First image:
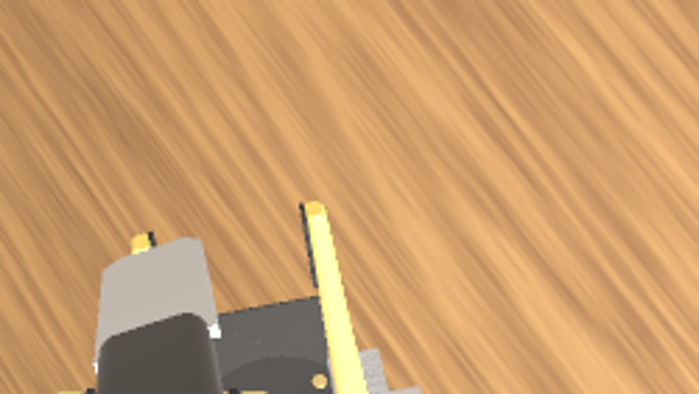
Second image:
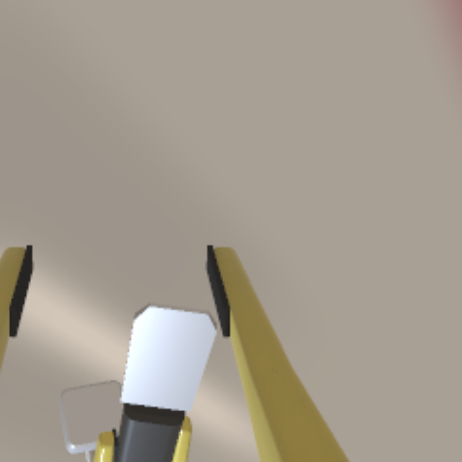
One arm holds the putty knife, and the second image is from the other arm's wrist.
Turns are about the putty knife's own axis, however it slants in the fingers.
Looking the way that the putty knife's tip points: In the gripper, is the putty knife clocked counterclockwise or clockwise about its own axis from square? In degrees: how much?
counterclockwise, 18.3°
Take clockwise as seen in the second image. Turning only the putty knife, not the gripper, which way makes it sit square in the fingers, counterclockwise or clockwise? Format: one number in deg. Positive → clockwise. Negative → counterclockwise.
-18.3
